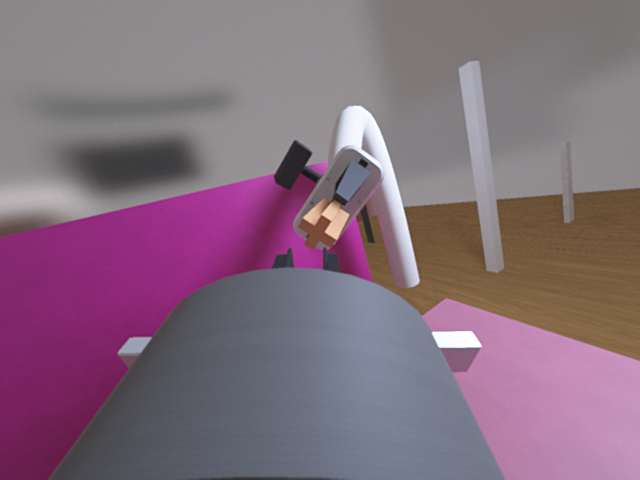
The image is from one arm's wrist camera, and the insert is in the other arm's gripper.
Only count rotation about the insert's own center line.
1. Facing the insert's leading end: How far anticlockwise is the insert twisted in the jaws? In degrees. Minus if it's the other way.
3
